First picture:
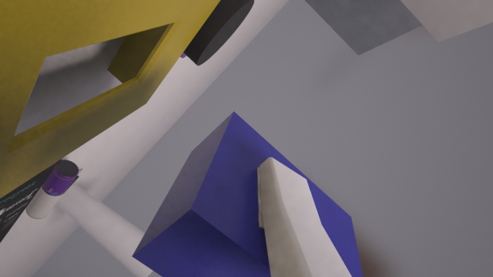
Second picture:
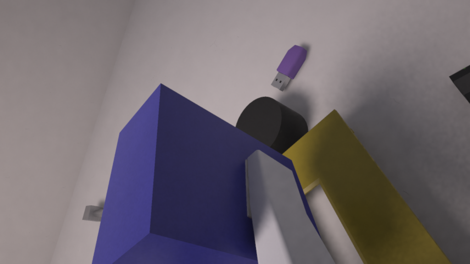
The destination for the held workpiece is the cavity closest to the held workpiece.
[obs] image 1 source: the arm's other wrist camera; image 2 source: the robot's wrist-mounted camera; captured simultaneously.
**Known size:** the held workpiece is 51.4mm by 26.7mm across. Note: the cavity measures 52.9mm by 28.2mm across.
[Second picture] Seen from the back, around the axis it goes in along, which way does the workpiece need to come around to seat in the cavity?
Counterclockwise
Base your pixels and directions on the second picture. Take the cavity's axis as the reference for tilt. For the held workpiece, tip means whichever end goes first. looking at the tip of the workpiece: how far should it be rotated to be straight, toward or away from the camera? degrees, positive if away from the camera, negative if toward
+1.6°
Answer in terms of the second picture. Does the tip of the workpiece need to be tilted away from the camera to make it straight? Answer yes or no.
yes
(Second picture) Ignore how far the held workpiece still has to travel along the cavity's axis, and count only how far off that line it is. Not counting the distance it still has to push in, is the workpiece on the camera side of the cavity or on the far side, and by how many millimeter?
On the camera side, 6.3 mm.
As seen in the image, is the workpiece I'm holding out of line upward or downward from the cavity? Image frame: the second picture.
upward
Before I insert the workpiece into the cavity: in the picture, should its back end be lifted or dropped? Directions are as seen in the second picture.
Dropped
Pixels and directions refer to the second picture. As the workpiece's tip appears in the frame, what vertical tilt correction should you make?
Tip tilted up
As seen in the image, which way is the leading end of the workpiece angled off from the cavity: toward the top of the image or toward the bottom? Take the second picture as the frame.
bottom
